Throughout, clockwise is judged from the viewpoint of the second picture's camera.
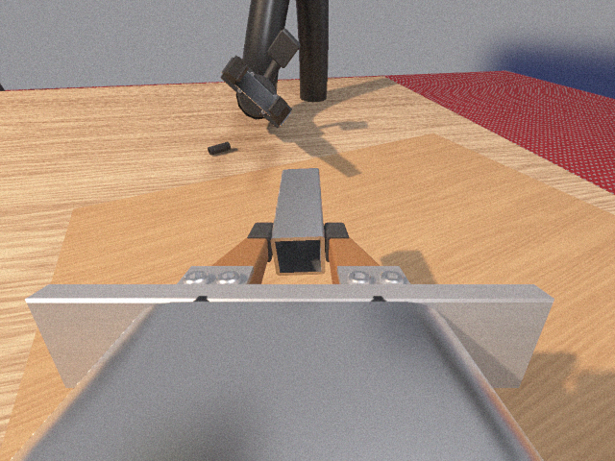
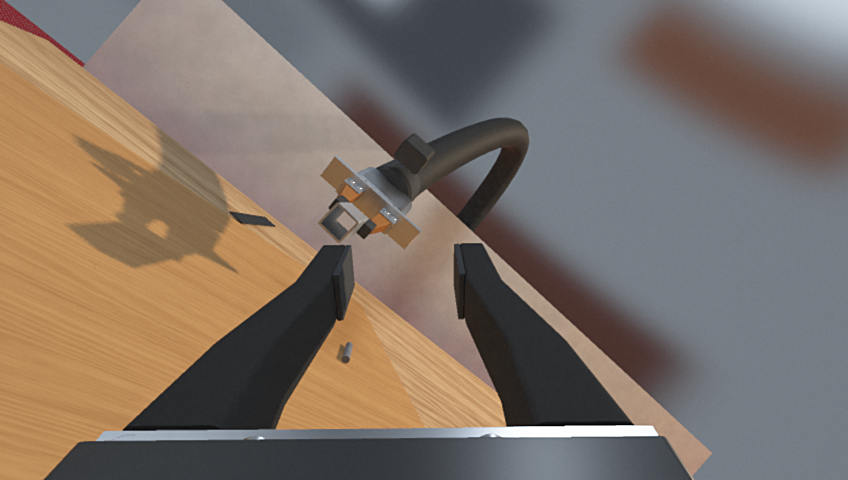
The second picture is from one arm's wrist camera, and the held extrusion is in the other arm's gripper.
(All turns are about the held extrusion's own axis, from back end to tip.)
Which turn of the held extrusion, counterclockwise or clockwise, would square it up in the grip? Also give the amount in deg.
Counterclockwise, 3°
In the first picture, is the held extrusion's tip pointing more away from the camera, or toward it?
Away
